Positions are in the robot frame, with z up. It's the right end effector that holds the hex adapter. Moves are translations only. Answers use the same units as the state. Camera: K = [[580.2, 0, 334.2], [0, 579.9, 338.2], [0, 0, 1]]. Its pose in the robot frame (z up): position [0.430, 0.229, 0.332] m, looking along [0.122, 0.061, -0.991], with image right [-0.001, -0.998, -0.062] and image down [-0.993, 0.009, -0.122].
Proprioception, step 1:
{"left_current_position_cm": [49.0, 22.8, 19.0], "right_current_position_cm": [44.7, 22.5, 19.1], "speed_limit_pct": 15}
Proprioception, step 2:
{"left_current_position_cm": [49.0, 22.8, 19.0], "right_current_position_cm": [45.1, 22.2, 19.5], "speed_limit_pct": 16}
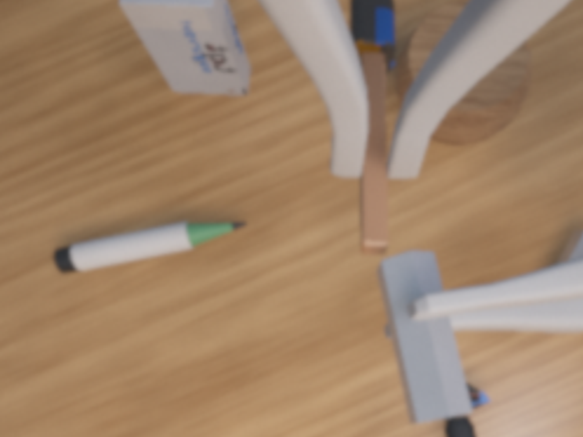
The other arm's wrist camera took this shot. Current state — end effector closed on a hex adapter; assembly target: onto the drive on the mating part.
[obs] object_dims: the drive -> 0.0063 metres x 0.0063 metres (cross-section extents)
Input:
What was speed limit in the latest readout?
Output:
16%
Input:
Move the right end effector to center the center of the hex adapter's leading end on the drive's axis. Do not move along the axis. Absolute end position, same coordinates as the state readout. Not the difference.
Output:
[45.1, 22.9, 19.6]
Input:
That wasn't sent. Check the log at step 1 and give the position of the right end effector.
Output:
[44.7, 22.5, 19.1]
